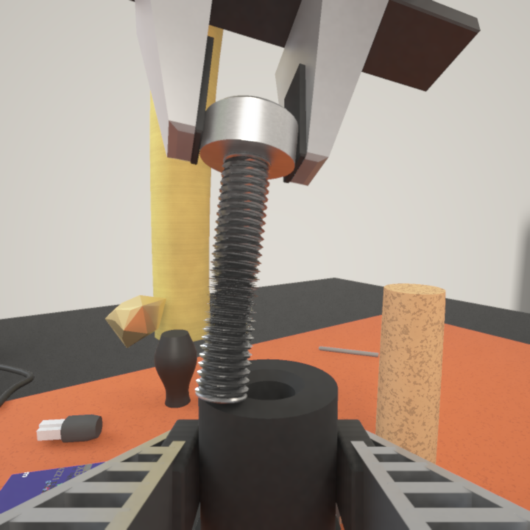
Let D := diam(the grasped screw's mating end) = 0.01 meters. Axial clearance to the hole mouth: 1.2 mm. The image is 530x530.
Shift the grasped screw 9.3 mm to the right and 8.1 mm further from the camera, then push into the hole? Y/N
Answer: No. Tilt the grasped screw's tail end 7° to the left and 11° nearer to the camera, pivoting on its leading end. Then make that move, and slide it straight in.

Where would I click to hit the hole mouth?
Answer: (268, 383)

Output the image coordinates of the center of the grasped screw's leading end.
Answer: (221, 396)

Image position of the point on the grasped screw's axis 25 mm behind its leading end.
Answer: (236, 263)

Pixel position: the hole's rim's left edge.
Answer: (240, 383)

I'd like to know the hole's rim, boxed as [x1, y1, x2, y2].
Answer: [240, 372, 295, 395]

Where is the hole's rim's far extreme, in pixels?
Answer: (266, 372)

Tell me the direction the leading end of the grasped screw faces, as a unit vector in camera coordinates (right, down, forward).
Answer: [-0.10, 0.99, -0.11]

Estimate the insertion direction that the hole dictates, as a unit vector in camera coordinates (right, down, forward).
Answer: [0.00, 1.00, 0.09]

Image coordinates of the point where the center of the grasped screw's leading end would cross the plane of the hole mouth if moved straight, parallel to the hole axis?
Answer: (221, 402)
